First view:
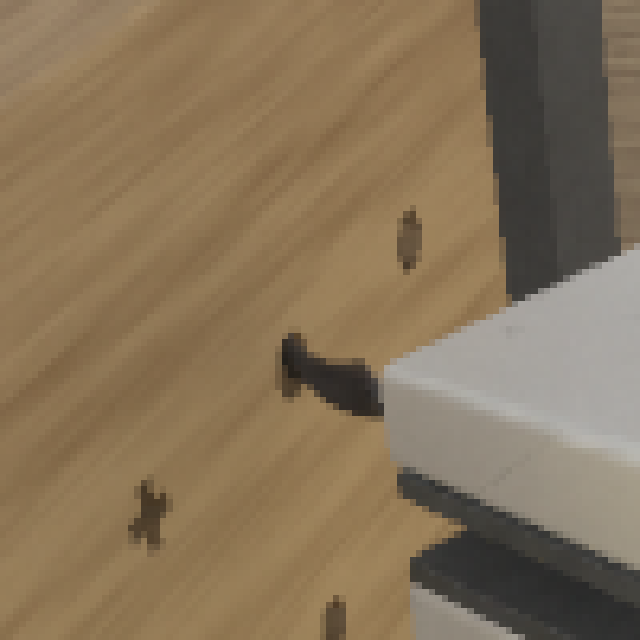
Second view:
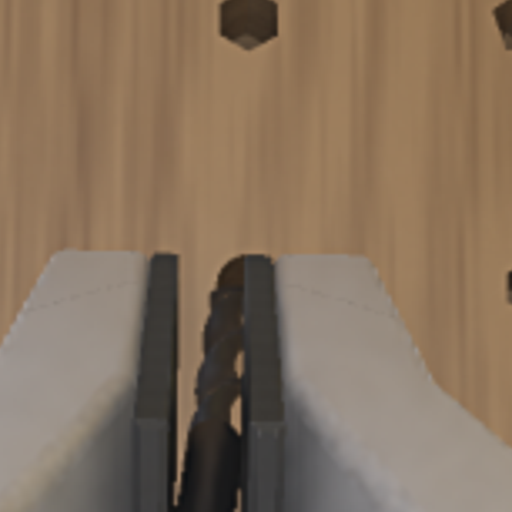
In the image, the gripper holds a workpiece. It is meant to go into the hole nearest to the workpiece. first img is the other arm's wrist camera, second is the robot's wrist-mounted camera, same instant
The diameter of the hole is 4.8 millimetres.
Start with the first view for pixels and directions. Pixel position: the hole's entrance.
(292, 365)
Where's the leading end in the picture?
(292, 357)
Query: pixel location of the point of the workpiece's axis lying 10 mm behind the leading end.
(376, 396)
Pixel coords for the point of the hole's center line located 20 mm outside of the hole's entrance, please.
(562, 391)
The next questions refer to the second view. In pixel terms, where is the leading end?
(233, 295)
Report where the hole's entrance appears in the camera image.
(247, 285)
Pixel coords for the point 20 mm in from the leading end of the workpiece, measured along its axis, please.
(220, 396)
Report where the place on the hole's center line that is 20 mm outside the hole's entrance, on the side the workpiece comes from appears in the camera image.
(253, 229)
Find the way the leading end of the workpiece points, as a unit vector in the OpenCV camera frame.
[0.05, -0.33, 0.94]
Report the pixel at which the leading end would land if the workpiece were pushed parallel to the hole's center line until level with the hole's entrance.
(233, 297)
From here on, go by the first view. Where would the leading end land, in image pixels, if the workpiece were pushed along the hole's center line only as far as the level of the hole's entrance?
(284, 356)
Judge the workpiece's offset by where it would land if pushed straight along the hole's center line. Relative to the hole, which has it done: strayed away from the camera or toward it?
toward
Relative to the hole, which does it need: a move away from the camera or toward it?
away
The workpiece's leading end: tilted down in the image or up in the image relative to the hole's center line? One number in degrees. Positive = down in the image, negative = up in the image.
-12
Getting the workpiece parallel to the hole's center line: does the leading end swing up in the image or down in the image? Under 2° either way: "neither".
down
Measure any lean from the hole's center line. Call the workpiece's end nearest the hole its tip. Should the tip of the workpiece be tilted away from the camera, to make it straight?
No
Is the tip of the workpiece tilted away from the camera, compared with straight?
Yes
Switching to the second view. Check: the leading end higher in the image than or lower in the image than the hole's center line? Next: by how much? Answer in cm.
lower, 0.1 cm
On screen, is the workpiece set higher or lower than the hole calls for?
lower
